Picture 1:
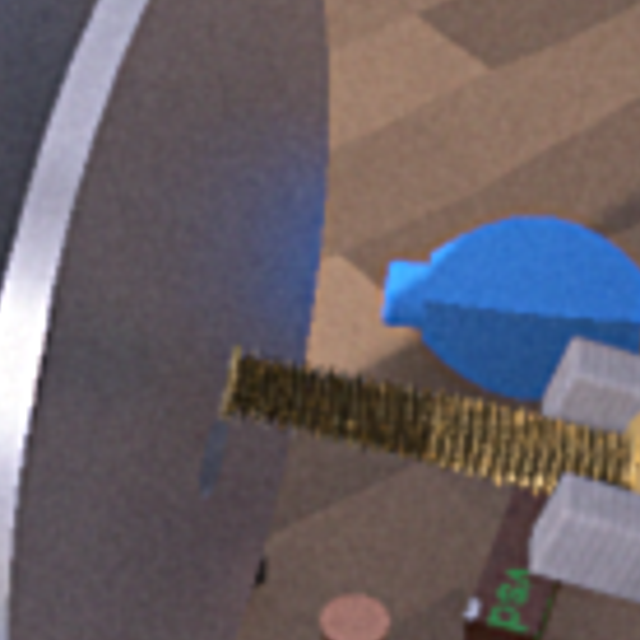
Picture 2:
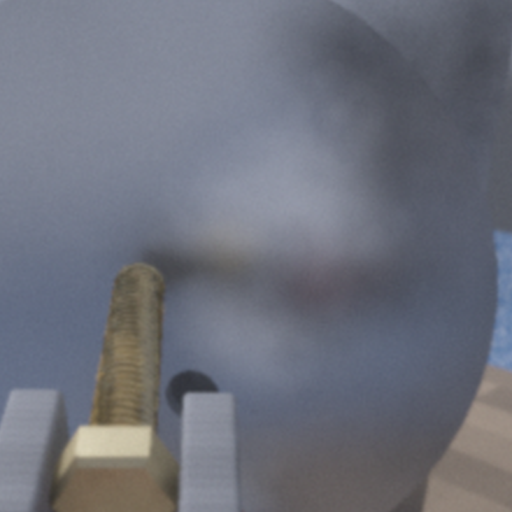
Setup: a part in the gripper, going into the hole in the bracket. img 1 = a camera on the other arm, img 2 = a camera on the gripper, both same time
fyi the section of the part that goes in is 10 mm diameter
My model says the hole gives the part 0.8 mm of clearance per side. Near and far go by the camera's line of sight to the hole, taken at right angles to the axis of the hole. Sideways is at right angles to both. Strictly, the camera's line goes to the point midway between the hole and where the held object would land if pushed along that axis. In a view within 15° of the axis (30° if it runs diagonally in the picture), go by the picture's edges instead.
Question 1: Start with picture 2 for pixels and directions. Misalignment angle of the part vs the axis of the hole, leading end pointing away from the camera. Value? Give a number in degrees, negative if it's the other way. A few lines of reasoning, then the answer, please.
Leading end at [139, 285]
50 mm back along its center line: [119, 459]
If it were straight, that would be at [48, 389]
The difference has a component of 32.4 px away from the camera
At about 6.4 px/mm, that's 32.4 / 6.4 = 5.1 mm
Its tail end leans asin(5.1 / 50) = 6° that way, so its leading end points towards the camera
=> -6
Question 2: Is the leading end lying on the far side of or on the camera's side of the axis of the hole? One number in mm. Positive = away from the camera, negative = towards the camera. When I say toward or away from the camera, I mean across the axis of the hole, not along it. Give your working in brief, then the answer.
Picture 2: leading end at [139, 285], hole at [192, 395]
Picture 1: leading end at [226, 381], hole at [213, 457]
Let g be the gap along the axis, d the offset away from picture 2's camera, and s the offset to the right in picture 2
s ≈ -20.3 mm
In picture 2 it looks -15.4 mm out along the axis: 0.44 g + 0.89 d + 0.13 s = -15.4
In picture 1 it looks -0.2 mm out along the axis: 0.97 g + 0.08 d + 0.23 s = -0.2
Solving: g = 6.0 mm, d = -17.3 mm
=> -17.3
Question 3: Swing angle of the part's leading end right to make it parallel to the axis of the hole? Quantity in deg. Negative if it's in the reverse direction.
15
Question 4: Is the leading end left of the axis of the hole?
yes
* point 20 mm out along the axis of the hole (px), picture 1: [353, 486]
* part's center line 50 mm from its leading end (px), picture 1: [609, 469]
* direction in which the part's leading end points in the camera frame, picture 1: [-0.97, -0.21, -0.10]
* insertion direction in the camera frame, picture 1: [-0.96, -0.22, 0.17]
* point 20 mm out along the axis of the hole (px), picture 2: [174, 439]
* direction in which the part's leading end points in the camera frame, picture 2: [-0.02, -0.61, 0.79]
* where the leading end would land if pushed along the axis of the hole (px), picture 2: [146, 277]
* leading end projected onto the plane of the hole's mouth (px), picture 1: [181, 372]
